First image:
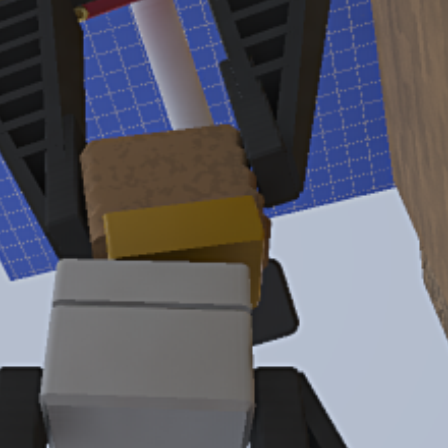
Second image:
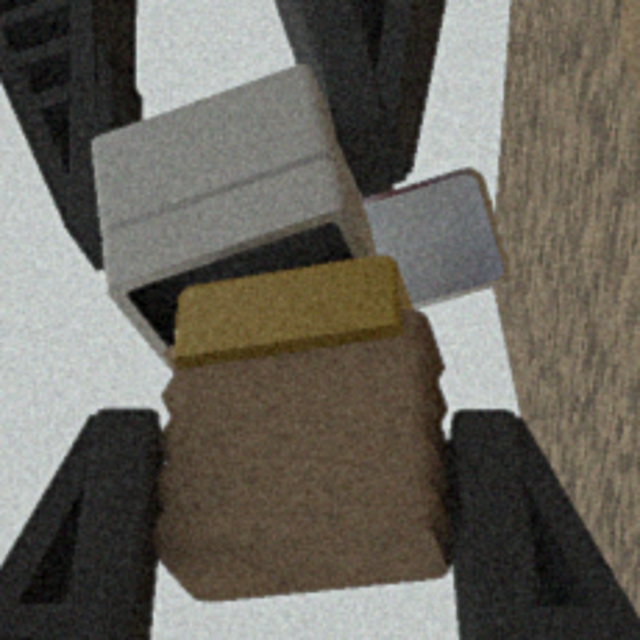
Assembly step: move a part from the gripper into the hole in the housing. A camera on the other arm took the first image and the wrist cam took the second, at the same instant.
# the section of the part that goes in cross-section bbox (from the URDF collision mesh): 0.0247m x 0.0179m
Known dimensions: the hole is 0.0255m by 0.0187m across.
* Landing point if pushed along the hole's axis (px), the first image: (188,308)
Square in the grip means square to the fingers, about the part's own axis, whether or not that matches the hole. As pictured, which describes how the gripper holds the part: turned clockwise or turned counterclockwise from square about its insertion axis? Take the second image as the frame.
It's held turned counterclockwise from square.
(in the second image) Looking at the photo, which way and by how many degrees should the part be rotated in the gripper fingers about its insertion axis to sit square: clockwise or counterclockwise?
clockwise, 16°
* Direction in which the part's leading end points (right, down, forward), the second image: [0.01, -0.80, 0.60]
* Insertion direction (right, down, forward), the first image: [-0.05, 0.78, -0.62]
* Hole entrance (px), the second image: (254,298)
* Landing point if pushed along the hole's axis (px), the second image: (298,280)
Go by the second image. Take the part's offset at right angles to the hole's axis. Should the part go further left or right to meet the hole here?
left
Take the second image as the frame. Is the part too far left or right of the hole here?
right
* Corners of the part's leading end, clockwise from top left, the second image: (183,287), (390,253), (421,338), (231,366)
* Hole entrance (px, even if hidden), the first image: (152,304)
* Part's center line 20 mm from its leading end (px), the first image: (170,198)
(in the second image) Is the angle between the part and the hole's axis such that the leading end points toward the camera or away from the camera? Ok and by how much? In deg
Away, 2°
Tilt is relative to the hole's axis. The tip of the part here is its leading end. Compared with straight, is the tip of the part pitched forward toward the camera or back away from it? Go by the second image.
The tip is pitched back away from the camera.
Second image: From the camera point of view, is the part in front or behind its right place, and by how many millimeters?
In front, 1.9 mm
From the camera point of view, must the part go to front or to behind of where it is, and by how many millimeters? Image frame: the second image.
To behind, 1.9 mm
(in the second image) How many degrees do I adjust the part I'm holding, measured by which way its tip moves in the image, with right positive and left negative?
-10°
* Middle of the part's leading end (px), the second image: (305,313)
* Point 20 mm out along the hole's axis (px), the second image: (283,447)
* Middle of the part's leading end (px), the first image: (188,284)
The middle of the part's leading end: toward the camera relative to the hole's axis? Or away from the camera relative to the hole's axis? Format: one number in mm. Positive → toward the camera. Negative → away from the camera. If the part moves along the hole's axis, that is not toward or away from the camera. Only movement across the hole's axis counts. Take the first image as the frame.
-0.7
